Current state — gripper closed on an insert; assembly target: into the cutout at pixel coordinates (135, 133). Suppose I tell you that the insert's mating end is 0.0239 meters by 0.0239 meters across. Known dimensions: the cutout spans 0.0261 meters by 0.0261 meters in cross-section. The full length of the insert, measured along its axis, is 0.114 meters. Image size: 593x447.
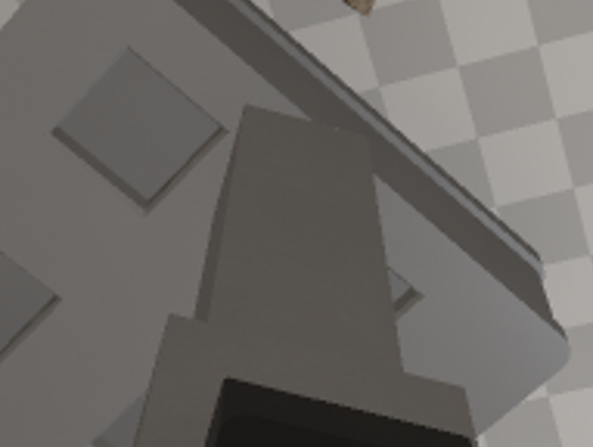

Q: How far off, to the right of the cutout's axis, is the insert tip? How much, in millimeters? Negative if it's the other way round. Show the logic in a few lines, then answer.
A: Tip at (289, 176), cutout at (135, 133)
Gap along the axis ≈ 16.9 mm
Pushed straight in, it lands at (294, 138)
Its miss has a component of 153.7 px to the right
Scale that way ≈ 4.81 px/mm
Offset = 153.7 / 4.81 = 32.0 mm
Final answer: 32.0
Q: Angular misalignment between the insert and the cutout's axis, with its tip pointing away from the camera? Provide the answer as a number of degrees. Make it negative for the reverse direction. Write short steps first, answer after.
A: Tip at (289, 176)
50 mm back along its center line: (283, 324)
If it were straight, that would be at (269, 336)
The difference has a component of 16.0 px nearer to the camera
At about 6.01 px/mm, that's 16.0 / 6.01 = 2.7 mm
Its back end leans asin(2.7 / 50) = 3° that way, so its tip points further from the camera
Final answer: 3
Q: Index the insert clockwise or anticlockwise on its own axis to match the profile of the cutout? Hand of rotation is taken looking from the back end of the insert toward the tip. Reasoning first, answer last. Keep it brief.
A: Across its tip, its midline runs from (229, 160) to (349, 191)
Matched to the cutout, that would run from (242, 136) to (335, 215)
So it's rolled about 27° anticlockwise
Final answer: Clockwise
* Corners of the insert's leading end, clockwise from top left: (244, 103), (367, 135), (332, 246), (213, 215)
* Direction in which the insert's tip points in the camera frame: [0.01, -0.26, 0.97]
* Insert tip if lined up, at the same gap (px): (117, 170)
